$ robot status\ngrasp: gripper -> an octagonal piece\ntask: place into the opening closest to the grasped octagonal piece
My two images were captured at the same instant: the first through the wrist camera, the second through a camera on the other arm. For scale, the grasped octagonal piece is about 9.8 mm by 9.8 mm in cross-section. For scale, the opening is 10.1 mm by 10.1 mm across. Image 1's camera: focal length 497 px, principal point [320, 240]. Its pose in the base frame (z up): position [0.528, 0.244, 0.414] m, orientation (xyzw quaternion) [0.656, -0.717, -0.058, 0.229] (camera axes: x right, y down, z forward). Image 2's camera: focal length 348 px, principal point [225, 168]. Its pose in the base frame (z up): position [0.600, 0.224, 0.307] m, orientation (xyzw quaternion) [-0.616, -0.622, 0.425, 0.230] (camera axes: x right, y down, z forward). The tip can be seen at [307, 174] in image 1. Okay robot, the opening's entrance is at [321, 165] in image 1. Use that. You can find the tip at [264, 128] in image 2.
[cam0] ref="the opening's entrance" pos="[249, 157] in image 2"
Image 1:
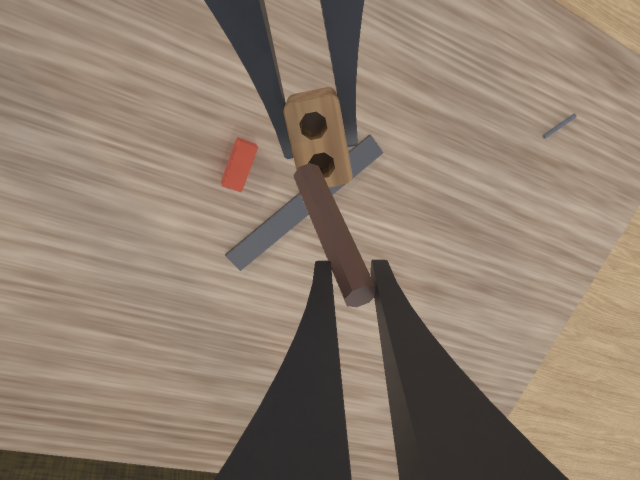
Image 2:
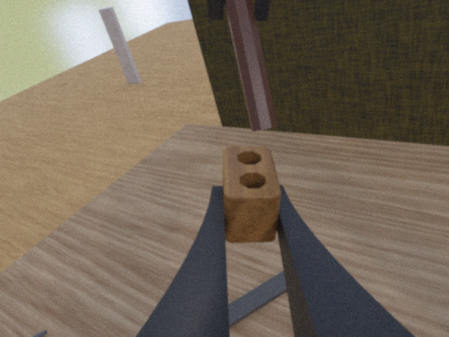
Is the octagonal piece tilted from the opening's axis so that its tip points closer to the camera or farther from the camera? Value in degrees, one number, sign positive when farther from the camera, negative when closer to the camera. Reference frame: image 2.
-27

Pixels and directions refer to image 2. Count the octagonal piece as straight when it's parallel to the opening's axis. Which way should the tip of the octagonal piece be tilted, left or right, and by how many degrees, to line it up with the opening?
Left, 15 degrees
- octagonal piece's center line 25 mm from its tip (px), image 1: [328, 222]
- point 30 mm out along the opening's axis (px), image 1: [322, 189]
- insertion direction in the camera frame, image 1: [-0.01, -0.40, 0.92]
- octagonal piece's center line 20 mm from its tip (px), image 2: [254, 78]
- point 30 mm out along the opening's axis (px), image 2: [252, 91]
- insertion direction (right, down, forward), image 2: [0.00, 0.82, 0.58]
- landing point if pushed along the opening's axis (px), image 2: [262, 159]
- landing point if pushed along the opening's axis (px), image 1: [307, 164]

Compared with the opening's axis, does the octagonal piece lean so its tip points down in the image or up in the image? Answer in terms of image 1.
up

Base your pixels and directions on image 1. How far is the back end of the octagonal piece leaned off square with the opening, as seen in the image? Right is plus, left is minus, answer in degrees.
17°

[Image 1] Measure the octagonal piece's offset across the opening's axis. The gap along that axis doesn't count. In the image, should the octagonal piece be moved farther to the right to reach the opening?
Yes
